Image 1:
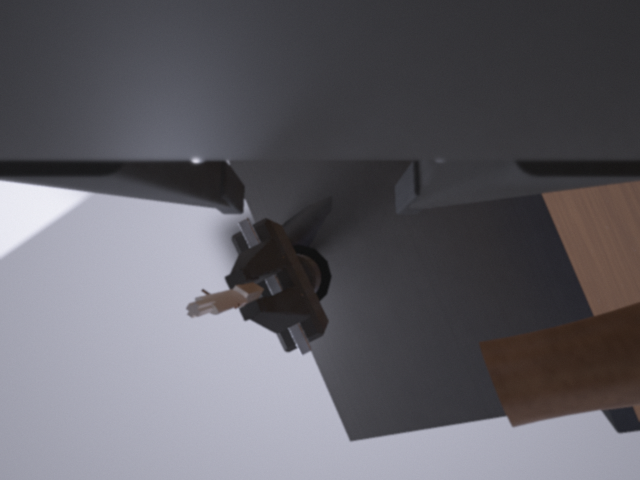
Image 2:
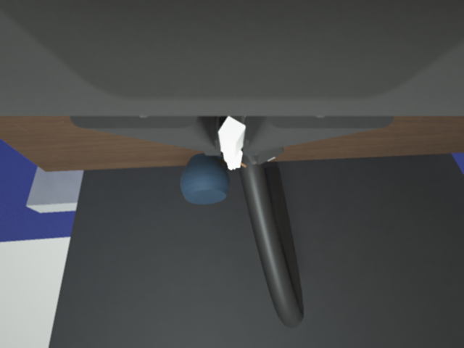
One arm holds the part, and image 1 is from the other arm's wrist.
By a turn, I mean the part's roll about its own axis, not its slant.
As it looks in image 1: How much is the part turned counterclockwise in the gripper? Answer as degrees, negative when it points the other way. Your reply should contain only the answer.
31

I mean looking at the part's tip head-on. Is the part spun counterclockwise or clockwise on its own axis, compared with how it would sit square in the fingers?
counterclockwise

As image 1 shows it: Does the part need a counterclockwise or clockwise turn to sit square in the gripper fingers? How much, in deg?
clockwise, 31 deg

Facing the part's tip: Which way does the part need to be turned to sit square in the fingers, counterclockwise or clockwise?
clockwise

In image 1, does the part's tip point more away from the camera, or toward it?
toward
